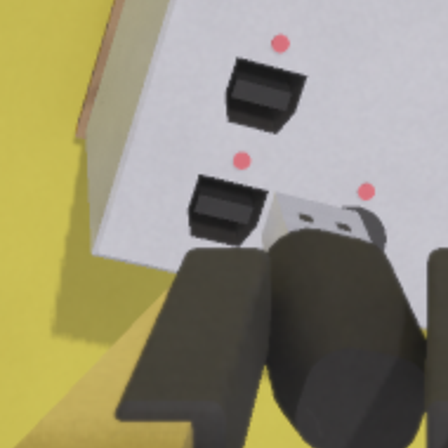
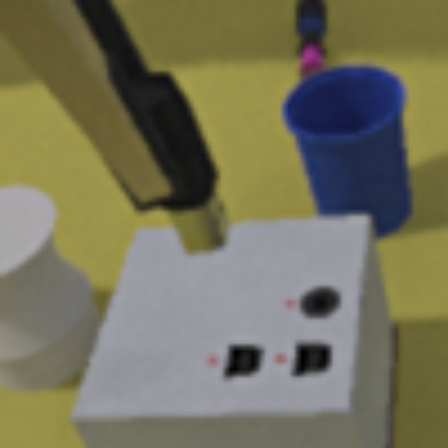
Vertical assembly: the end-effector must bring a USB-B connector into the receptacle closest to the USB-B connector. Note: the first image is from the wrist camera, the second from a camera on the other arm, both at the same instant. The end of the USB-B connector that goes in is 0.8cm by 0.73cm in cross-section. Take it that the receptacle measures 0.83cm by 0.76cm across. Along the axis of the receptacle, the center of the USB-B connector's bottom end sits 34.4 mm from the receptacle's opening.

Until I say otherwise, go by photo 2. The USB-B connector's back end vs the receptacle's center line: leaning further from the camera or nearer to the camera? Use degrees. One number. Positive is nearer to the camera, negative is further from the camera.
+1
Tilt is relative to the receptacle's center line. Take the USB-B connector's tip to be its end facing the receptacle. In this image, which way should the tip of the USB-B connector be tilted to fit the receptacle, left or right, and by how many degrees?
Left, 3 degrees
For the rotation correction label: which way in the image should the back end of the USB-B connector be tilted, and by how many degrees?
Right, 3°
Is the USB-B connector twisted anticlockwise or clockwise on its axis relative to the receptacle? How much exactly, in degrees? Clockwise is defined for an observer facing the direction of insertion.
1° anticlockwise
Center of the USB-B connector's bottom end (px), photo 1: x=304, y=237
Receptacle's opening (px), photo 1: x=262, y=97
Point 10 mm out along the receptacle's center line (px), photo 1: x=273, y=128
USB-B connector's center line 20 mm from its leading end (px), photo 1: x=335, y=325
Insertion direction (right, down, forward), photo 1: [-0.21, -0.34, 0.92]
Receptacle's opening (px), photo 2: x=244, y=360
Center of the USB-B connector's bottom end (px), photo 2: x=210, y=238
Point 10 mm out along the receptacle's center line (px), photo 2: x=232, y=328
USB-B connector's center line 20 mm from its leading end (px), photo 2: x=174, y=156
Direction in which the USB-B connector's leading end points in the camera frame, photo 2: [0.23, 0.73, 0.64]
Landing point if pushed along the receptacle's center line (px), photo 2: x=252, y=358
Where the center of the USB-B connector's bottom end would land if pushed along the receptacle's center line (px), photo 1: x=261, y=112
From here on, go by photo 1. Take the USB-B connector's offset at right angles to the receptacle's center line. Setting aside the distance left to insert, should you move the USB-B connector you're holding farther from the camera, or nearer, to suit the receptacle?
Nearer
